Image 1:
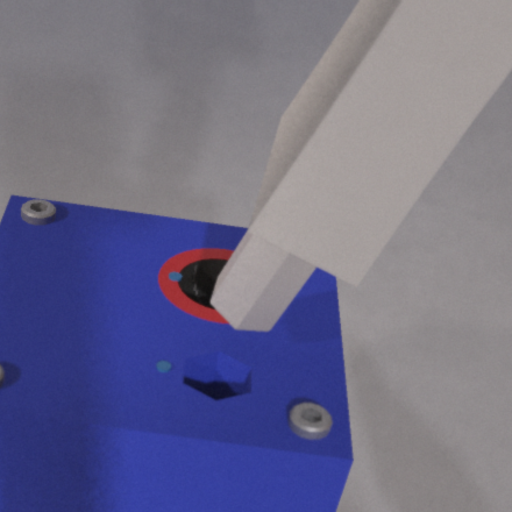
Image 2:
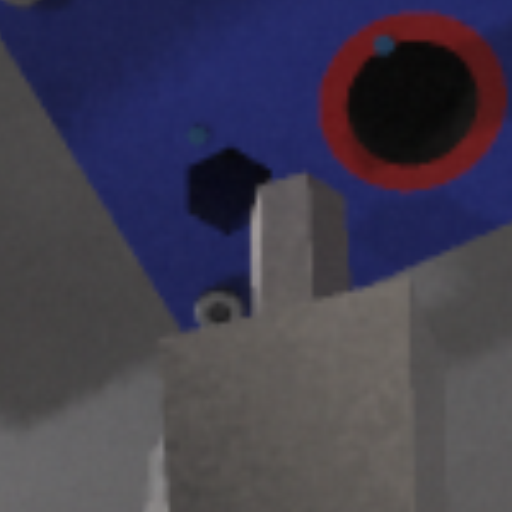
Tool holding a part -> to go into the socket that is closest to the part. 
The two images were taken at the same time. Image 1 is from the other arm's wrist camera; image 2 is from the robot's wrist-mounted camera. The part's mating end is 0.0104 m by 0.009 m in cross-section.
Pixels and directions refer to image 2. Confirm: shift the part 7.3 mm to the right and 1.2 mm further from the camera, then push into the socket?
No. That move goes the wrong way. Swing the part's tail end 19° nearer to the camera, pivoting on its leading end. Turn it 7° anticlockwise, as seen from its tail end. Shift the part 7.3 mm to the left and 1.2 mm further from the camera. Then slide it straight in.
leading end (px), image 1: (242,305)
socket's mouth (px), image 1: (217,375)
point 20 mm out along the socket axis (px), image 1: (242,249)
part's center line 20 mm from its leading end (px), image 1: (315,199)
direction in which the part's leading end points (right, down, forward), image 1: [-0.38, 0.56, 0.73]
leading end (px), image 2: (297,206)
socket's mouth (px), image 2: (229,191)
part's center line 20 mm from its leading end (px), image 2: (303,350)
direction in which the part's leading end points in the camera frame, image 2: [-0.01, -0.81, 0.59]
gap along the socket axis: 6.8 mm
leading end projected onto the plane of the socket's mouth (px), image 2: (295,179)
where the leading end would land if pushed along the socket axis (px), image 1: (234,345)
